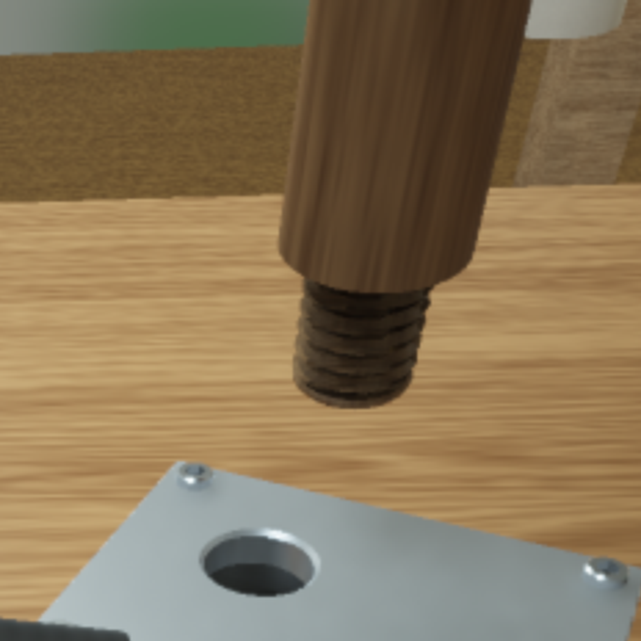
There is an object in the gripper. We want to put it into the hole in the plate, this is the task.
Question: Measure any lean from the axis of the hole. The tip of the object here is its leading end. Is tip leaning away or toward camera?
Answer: away
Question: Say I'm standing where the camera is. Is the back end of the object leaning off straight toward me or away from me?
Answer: Toward
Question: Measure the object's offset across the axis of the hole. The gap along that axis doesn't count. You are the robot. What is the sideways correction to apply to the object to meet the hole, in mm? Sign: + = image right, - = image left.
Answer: -9 mm
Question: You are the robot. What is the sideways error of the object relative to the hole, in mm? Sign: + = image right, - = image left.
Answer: +9 mm
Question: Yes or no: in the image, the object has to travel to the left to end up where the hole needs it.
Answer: Yes
